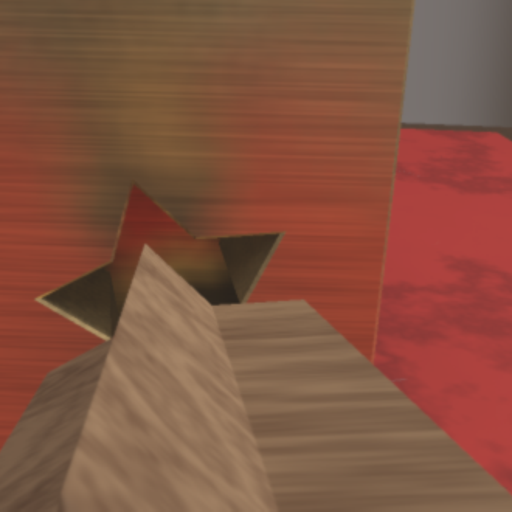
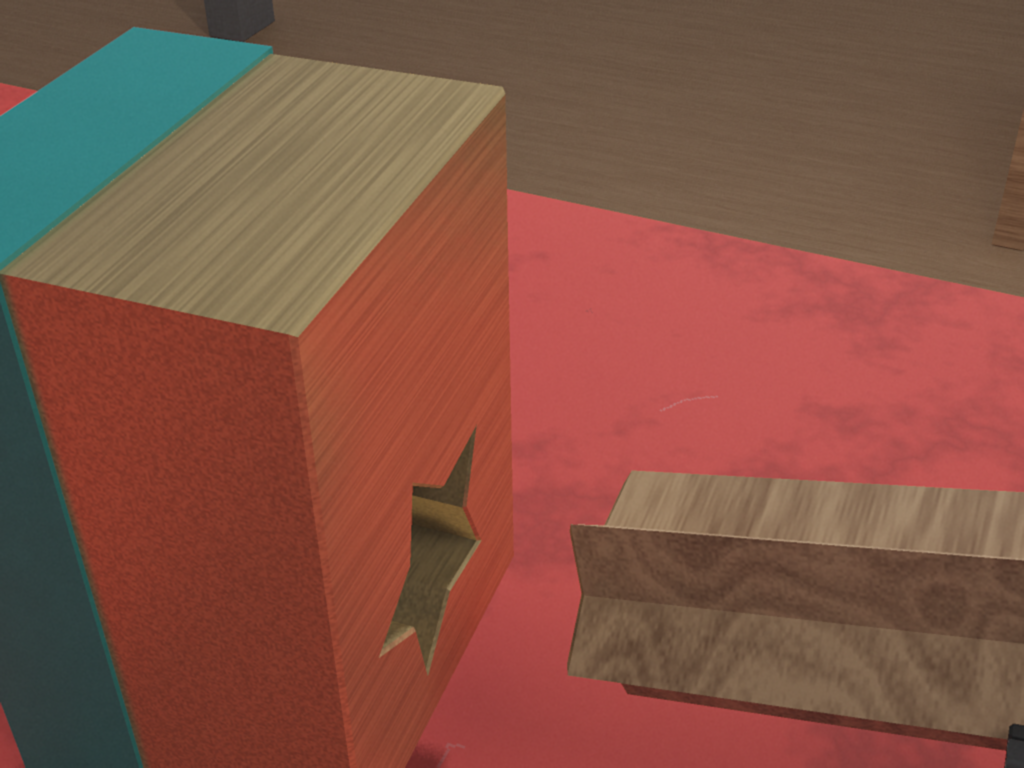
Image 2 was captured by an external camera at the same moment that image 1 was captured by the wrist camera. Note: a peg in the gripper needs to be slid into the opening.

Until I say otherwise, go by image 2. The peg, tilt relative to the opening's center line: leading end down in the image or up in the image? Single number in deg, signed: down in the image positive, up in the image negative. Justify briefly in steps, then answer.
Leading end at (607, 586)
50 mm back along its center line: (889, 615)
If it were straight, that would be at (892, 658)
The difference has a component of 39.1 px up in the image
At about 6.13 px/mm, that's 39.1 / 6.13 = 6.4 mm
Its tail end leans asin(6.4 / 50) = 7° that way, so its leading end points down in the image
Answer: +7
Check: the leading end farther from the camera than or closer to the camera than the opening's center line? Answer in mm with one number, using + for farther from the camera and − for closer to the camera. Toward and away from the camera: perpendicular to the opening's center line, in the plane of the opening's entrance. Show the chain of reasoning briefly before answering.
Image 2: leading end at (607, 586), opening at (437, 555)
Image 1: leading end at (186, 377), opening at (169, 303)
Let g be the gap along the axis, d the offset away from image 2's camera, and s the offset downward in image 2
s ≈ -2.3 mm
In image 2 it looks 30.9 mm out along the axis: 0.95 g + 0.31 d = 30.9
In image 1 it looks 11.4 mm out along the axis: 0.43 g + 0.77 d + 0.47 s = 11.4
Solving: g = 33.3 mm, d = -2.4 mm
Answer: -2.4
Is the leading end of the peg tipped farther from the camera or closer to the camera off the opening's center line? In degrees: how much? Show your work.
If it were straight, the peg would be seen about 80° from end-on
It's seen about 65° from end-on
Its tail end leans 80 - 65 = 15° closer to the camera, so its leading end points farther from the camera
Answer: 15 deg farther
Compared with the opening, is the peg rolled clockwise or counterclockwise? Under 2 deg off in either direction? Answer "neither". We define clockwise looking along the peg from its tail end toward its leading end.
neither
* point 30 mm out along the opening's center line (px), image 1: (183, 384)
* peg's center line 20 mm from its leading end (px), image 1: (189, 414)
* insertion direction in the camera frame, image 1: [0.03, -0.24, 0.97]
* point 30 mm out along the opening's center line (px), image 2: (590, 594)
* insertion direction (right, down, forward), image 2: [-0.94, -0.20, 0.29]
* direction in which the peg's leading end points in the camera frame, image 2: [-0.86, -0.02, 0.50]
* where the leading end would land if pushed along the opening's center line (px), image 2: (437, 543)
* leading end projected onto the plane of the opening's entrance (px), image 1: (170, 288)
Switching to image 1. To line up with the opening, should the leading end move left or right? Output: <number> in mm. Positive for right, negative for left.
-0.8
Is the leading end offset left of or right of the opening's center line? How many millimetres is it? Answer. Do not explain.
0.8 mm right
